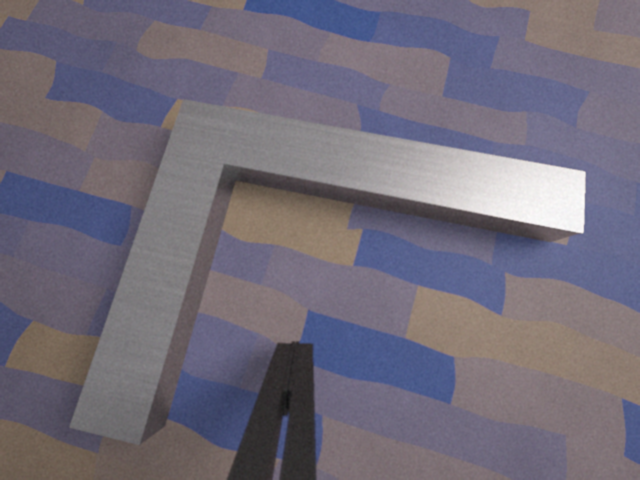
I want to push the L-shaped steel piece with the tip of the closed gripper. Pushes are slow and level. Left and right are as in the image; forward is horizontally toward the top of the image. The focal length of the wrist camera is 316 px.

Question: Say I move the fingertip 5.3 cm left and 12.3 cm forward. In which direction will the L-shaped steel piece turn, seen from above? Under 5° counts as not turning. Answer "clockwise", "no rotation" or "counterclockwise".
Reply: clockwise
